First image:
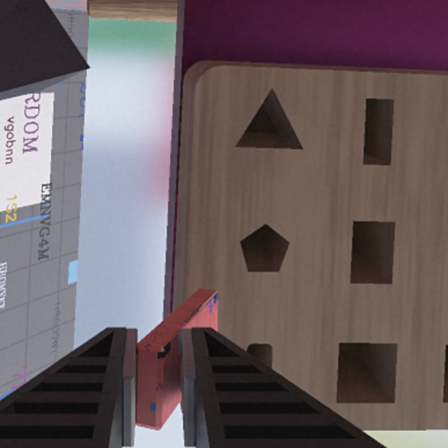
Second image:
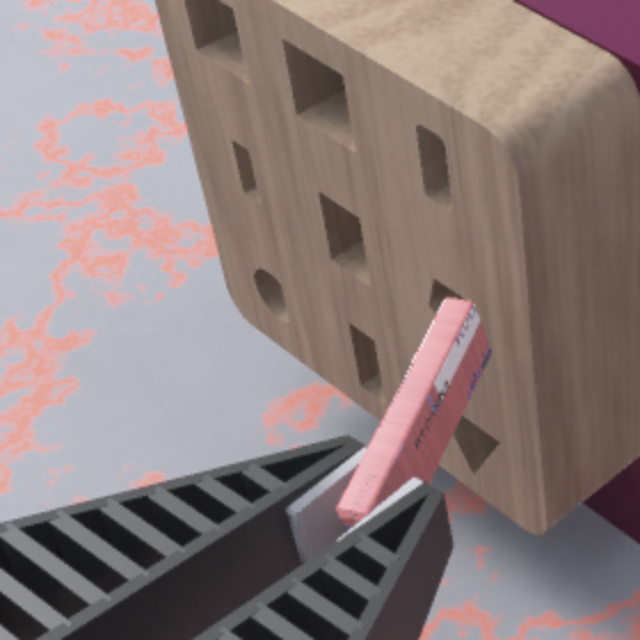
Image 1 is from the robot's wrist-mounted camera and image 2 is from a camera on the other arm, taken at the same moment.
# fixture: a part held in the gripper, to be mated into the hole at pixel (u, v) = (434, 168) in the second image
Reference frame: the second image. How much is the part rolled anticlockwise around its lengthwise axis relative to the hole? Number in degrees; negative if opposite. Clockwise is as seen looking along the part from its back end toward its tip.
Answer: 3
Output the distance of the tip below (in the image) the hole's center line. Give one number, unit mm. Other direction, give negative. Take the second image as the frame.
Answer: 26
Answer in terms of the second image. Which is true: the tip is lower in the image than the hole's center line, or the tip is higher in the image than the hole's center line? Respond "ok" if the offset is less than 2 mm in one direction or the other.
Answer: lower
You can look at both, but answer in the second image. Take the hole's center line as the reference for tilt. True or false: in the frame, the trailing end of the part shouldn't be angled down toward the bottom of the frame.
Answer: True
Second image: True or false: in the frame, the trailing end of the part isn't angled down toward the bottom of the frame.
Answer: False
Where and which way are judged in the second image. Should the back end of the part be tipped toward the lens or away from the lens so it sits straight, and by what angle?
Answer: Away from the lens, 10°
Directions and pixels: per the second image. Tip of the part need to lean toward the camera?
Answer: Yes
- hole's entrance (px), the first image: x=258, y=372
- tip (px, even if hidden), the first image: x=208, y=318
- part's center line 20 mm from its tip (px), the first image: x=185, y=343
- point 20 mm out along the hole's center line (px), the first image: x=279, y=422
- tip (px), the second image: x=470, y=322
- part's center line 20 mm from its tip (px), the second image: x=424, y=414
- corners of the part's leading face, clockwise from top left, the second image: x=451, y=297, x=472, y=301, x=488, y=347, x=468, y=343
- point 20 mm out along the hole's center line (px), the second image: x=342, y=222
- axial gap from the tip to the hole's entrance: 9 mm
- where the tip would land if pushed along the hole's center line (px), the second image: x=509, y=296
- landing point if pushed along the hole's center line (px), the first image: x=202, y=301
